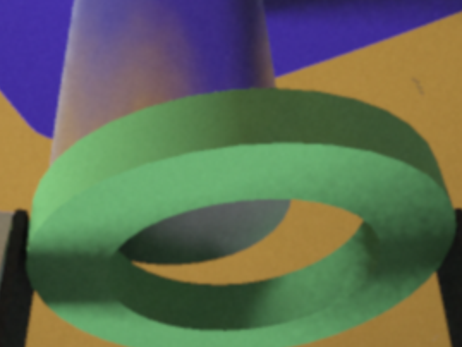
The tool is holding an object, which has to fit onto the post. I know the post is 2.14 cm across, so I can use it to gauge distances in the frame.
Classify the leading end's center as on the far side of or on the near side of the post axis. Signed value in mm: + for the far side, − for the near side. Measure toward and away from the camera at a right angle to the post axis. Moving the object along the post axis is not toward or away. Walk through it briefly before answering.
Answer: Leading end at [238, 223], post at [169, 204]
Gap along the axis ≈ 0.8 mm
Pushed straight on, it lands at [238, 216]
Its miss has a component of 15.2 px to the far side
Scale that way ≈ 6.34 px/mm
Offset = 15.2 / 6.34 = 2.4 mm
=> +2.4
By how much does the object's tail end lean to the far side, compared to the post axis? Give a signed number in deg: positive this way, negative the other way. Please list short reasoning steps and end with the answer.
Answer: If it were straight, the object would be seen about 56° from end-on
It's seen about 58° from end-on
Its tail end leans 58 - 56 = 2° to the far side, so its leading end points to the near side
=> +2
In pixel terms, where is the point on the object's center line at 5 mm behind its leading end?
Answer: [244, 271]
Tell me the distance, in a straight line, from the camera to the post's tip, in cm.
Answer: 6.6 cm
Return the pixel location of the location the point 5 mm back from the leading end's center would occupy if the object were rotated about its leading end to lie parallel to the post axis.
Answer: [242, 270]
